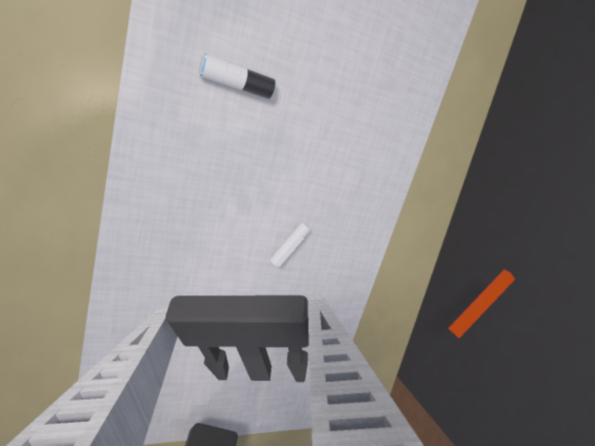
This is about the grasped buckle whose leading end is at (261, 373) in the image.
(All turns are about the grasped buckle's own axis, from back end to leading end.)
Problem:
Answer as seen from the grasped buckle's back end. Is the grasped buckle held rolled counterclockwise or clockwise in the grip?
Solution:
Clockwise
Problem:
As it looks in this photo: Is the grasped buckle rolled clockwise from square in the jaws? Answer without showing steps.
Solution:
Yes
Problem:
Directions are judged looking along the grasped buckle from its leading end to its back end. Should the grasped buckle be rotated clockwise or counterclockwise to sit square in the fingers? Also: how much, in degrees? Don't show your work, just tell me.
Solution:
5° clockwise
